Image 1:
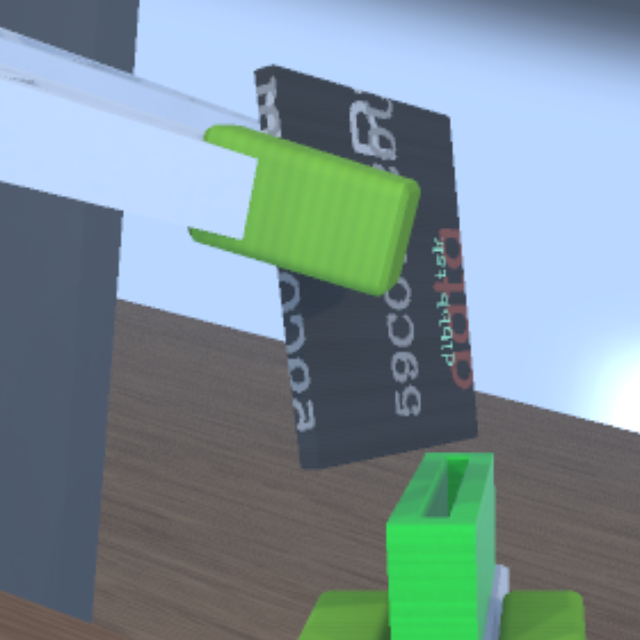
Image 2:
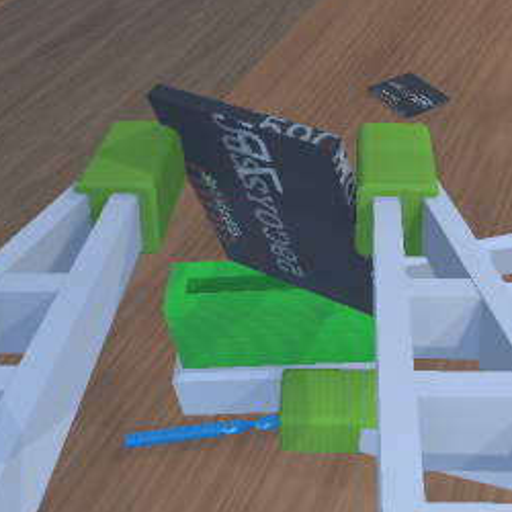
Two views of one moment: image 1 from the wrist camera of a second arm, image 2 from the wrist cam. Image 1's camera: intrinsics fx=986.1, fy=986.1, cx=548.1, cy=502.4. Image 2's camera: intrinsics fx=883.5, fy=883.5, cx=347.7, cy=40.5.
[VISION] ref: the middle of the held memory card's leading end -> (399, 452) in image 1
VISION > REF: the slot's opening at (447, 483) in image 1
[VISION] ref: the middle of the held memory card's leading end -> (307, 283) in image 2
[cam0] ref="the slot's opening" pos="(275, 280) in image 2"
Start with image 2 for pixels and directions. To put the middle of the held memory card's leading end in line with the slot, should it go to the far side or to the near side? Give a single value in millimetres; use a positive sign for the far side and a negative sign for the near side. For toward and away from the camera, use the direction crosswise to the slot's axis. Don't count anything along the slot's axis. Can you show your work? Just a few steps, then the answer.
Image 2: leading end at (307, 283), slot at (275, 280)
Image 1: leading end at (399, 452), slot at (447, 483)
Let g be the gap along the axis, d the offset away from image 2's camera, and s the offset to the right in image 2
s ≈ 4.1 mm
In image 2 it looks -1.3 mm out along the axis: 0.63 g + 0.78 d - 0.02 s = -1.3
In image 1 it looks 3.0 mm out along the axis: 0.97 g + 0.03 d - 0.24 s = 3.0
Solving: g = 4.3 mm, d = -5.0 mm
Answer: 5.0

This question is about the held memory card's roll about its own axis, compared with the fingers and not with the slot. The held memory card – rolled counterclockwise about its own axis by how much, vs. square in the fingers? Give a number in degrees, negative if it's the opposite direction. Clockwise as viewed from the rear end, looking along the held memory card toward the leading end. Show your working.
Across its leading end, its midline runs from (303, 290) to (312, 276)
Square in the fingers, that would run from (307, 290) to (308, 276)
So it's rolled about 28° clockwise
Answer: -28

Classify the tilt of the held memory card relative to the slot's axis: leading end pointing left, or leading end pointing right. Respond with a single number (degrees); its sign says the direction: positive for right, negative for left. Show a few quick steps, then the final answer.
Leading end at (307, 283)
30 mm back along its center line: (242, 126)
If it were straight, that would be at (275, 107)
The difference has a component of 36.2 px left
At about 9.44 px/mm, that's 36.2 / 9.44 = 3.8 mm
Its rear end leans asin(3.8 / 30) = 7° that way, so its leading end points right
Answer: 7

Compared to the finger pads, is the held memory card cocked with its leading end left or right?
right

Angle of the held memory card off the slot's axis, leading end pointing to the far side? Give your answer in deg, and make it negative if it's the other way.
3

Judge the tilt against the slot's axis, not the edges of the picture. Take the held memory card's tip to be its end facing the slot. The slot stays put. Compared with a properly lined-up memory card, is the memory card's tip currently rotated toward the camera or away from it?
The tip is rotated 3° away from the camera.

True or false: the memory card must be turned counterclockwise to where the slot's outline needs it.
True

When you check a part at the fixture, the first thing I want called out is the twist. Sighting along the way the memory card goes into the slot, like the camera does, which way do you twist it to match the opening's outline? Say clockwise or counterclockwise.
counterclockwise
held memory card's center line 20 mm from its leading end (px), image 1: (376, 233)
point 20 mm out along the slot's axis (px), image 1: (441, 277)
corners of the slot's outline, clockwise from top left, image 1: (446, 456), (469, 456), (448, 516), (419, 516)
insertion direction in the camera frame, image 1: [0.00, 0.97, 0.26]
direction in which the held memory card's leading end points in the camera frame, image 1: [0.08, 0.99, 0.15]
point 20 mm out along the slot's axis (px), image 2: (252, 176)
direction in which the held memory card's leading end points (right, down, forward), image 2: [0.20, 0.73, 0.65]
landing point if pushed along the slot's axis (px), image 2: (311, 303)
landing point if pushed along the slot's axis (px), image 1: (400, 495)
